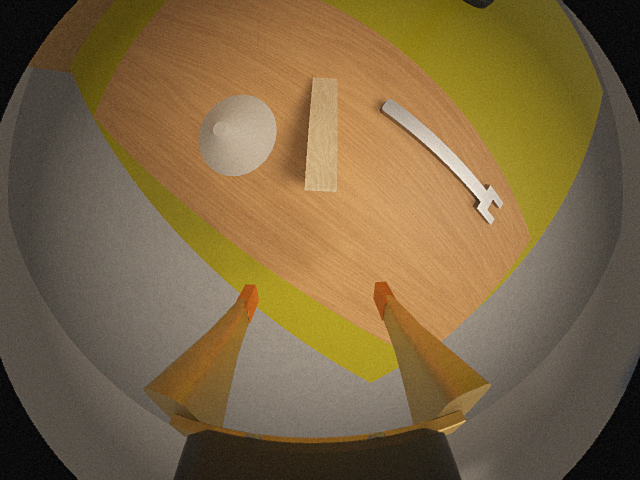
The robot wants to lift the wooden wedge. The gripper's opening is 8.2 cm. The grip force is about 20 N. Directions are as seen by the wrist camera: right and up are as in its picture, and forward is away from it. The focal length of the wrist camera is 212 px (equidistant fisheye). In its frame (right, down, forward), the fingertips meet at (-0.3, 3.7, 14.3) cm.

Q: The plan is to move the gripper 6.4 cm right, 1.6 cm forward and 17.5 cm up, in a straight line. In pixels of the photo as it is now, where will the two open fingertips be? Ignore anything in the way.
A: (341, 88) and (423, 98)

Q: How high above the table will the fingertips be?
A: 0.1 cm

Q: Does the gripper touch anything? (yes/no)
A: yes
